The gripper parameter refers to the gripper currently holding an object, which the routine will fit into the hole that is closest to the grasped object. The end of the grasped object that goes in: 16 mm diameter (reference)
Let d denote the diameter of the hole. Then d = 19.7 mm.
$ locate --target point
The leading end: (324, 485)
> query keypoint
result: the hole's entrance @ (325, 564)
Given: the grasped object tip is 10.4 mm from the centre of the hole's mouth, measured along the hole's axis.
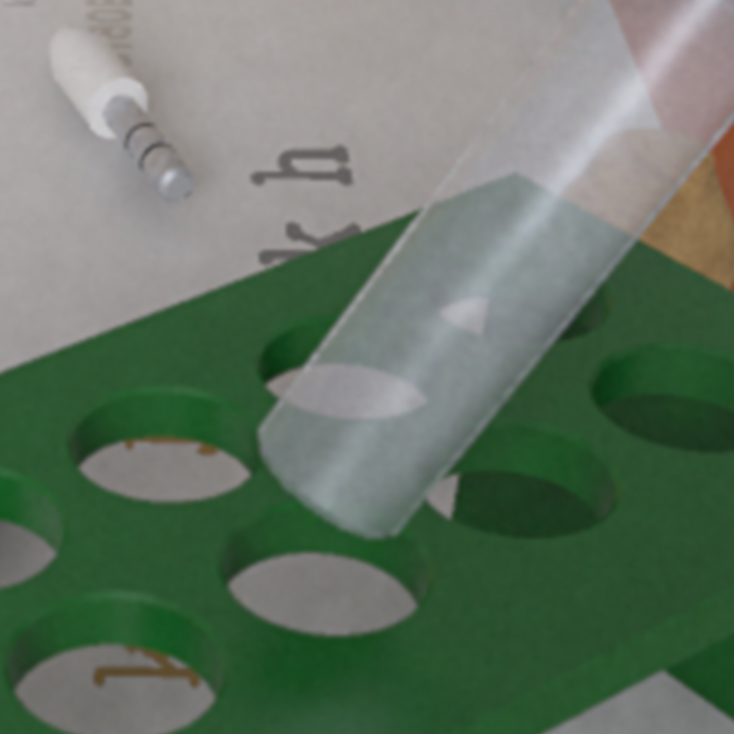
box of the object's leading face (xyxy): [260, 435, 387, 537]
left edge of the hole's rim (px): (223, 554)
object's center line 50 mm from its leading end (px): (691, 14)
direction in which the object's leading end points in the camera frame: [-0.51, 0.70, 0.50]
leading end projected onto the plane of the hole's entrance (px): (313, 574)

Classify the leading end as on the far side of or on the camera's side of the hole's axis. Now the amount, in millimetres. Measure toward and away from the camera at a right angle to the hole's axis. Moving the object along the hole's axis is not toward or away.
camera's side, 1.6 mm

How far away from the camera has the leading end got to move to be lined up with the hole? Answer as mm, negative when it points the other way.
1.6

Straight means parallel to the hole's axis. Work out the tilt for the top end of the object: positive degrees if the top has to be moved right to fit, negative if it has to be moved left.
-29°

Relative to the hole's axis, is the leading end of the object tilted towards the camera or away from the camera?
towards

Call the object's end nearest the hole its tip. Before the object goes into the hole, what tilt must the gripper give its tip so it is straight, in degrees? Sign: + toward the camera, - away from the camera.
-14°
